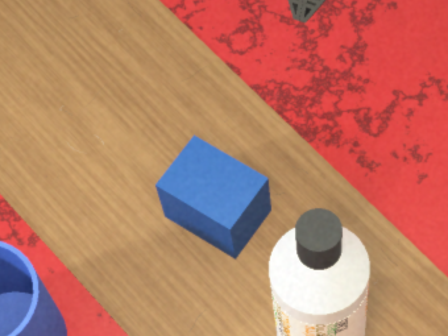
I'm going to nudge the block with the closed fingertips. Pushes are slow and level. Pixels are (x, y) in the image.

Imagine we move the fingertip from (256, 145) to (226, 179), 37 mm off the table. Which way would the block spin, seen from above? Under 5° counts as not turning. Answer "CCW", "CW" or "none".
none
